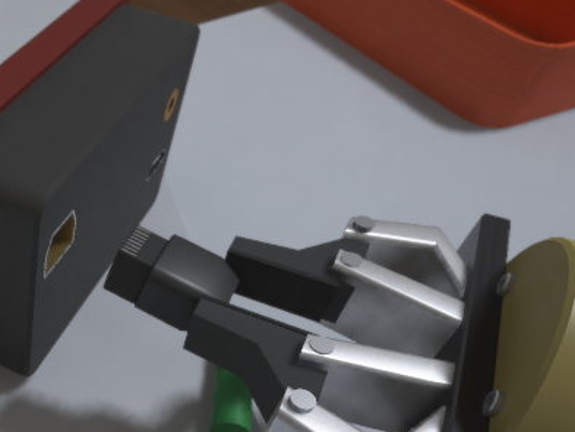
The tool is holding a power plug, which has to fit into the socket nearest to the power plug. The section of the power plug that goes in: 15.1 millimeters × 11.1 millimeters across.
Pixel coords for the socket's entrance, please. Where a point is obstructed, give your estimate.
(60, 242)
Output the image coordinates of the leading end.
(121, 253)
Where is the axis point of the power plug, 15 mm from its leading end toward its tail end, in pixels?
(176, 282)
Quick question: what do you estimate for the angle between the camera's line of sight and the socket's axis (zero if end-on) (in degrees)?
73
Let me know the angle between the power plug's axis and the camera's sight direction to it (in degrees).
83
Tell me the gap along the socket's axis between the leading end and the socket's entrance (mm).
16
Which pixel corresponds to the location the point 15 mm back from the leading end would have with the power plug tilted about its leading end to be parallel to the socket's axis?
(179, 277)
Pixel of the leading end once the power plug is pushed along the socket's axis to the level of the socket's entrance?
(61, 229)
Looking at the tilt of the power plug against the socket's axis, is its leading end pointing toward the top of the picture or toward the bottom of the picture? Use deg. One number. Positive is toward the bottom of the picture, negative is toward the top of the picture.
-5
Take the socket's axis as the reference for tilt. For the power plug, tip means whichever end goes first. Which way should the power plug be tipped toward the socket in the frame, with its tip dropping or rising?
dropping
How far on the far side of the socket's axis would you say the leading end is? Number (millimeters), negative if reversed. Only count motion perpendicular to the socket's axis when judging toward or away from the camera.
-3
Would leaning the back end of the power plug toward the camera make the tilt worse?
No
